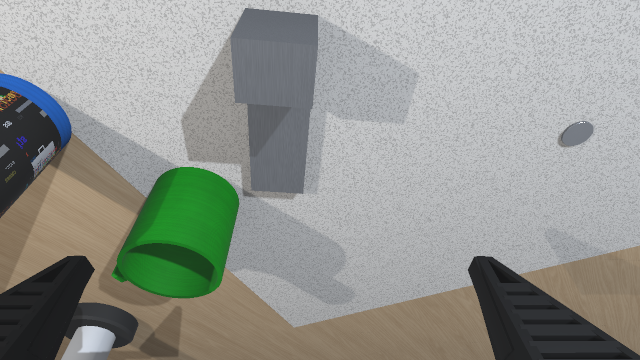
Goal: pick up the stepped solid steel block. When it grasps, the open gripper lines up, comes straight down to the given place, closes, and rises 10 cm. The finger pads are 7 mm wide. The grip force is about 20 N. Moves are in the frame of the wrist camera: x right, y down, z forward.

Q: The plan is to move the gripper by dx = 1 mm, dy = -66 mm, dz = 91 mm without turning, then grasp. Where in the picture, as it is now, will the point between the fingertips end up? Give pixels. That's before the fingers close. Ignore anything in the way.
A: (300, 101)

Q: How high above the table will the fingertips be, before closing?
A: 61 mm

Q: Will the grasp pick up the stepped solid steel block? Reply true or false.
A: false

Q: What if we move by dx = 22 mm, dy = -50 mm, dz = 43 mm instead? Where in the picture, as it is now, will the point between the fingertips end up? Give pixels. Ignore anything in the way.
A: (347, 113)

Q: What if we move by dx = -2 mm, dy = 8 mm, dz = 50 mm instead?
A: (288, 255)

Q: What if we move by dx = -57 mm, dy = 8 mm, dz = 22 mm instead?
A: (124, 269)

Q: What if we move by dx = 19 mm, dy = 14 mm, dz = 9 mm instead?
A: (345, 301)
